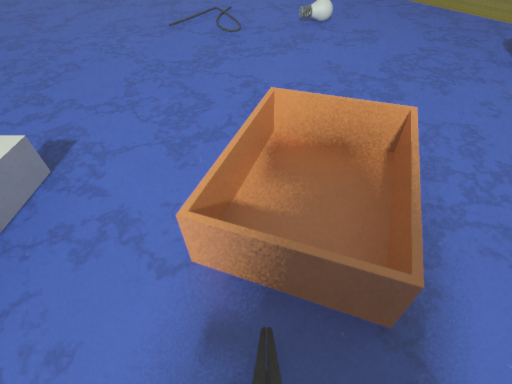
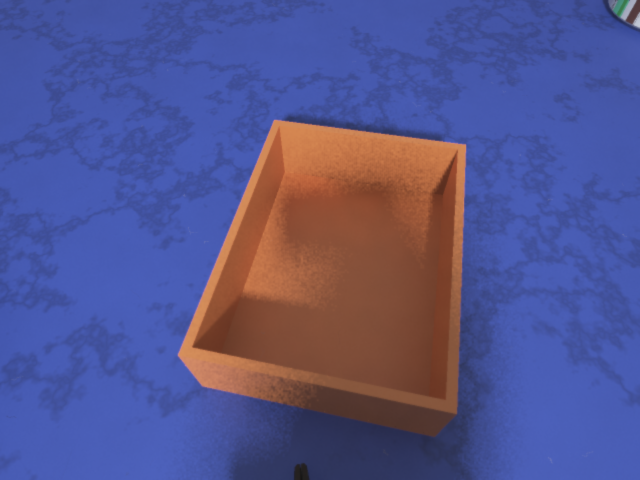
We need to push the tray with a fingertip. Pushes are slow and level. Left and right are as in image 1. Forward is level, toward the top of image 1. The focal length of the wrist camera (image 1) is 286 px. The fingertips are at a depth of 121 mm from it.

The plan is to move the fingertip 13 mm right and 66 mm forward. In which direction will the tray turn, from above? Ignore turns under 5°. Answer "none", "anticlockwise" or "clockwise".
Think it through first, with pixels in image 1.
The push goes from (266, 333) to (286, 213).
In image 1, it goes mostly up.
The center of mass is at (314, 183). Projected to the push's height, it's at (313, 188).
The push's line passes left of the center of mass.
Pushing up, left of the center of mass, turns it clockwise.
Answer: clockwise

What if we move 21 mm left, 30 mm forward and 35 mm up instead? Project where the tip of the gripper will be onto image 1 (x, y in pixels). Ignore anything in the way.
(212, 226)
